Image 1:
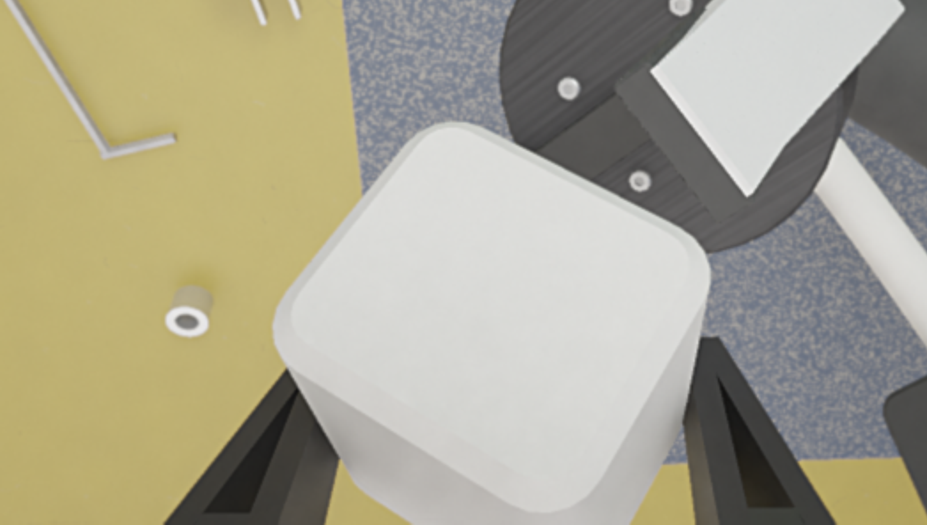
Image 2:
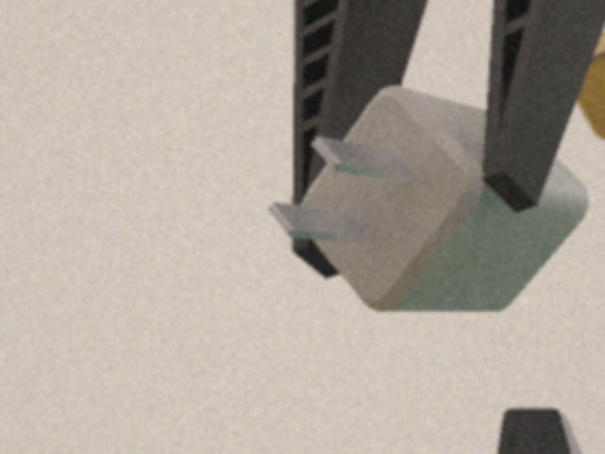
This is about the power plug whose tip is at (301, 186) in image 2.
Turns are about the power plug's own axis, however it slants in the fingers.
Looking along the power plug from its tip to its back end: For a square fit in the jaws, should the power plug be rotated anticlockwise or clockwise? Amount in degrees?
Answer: Clockwise, 31°
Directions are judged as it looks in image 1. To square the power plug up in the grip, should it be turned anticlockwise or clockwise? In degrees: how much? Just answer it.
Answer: Anticlockwise, 31°
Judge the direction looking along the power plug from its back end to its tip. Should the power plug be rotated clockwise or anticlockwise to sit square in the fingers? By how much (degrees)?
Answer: Anticlockwise, 31°
